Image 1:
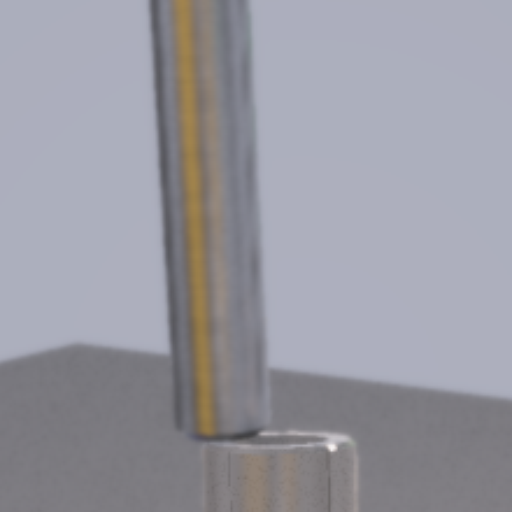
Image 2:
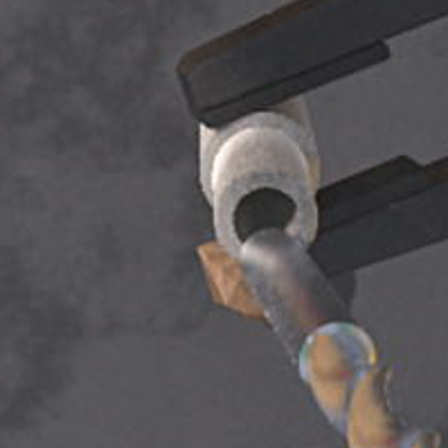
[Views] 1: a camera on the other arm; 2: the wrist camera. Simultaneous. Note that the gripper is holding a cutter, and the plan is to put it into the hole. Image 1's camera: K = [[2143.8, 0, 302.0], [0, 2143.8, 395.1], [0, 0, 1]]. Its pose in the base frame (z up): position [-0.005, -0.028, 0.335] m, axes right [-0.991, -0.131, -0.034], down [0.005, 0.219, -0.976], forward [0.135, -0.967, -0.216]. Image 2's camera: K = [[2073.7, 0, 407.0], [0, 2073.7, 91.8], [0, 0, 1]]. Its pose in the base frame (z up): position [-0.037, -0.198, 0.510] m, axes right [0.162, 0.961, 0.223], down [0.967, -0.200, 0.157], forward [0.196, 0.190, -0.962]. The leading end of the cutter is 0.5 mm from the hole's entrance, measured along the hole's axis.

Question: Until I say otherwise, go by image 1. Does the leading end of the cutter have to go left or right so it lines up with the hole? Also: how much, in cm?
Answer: 0.4 cm right

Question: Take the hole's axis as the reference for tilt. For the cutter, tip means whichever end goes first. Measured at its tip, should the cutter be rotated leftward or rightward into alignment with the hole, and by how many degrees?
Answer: Leftward, 2°

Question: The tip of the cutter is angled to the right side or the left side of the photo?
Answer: It is angled to the right side.

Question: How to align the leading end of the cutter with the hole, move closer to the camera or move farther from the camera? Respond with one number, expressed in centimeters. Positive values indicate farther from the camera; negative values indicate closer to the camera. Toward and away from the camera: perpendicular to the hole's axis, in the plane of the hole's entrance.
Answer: -0.1

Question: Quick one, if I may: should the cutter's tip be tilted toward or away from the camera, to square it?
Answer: Toward

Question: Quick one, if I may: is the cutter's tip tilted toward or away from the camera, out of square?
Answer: Away
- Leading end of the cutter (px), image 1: (223, 432)
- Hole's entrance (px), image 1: (279, 439)
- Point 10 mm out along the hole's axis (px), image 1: (276, 298)
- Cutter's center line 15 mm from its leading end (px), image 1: (211, 222)
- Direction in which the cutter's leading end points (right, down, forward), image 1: [0.05, 0.98, 0.21]
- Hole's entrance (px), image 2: (266, 220)
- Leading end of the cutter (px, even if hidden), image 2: (270, 258)
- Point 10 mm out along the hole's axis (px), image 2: (269, 244)
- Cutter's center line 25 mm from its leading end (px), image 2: (313, 323)
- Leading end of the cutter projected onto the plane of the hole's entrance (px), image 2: (270, 256)
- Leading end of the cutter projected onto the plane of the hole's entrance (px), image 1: (223, 439)
